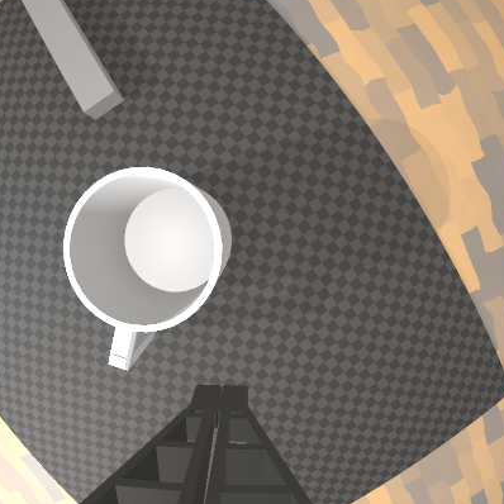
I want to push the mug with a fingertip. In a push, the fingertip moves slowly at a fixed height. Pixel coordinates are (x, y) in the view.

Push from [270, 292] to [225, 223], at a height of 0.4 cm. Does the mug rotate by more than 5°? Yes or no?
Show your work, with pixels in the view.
In the view, it goes mostly up.
The center of mass is at [160, 253]. Projected to the push's height, it's at [172, 248].
The push's line passes right of the center of mass.
Pushing up, right of the center of mass, turns it counterclockwise.
Answer: Yes
